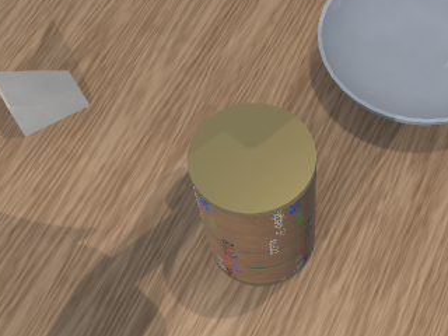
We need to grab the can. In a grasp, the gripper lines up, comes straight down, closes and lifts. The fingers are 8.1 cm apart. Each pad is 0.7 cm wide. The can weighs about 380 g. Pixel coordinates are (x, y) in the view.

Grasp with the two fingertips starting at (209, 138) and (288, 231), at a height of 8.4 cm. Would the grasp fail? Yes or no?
No
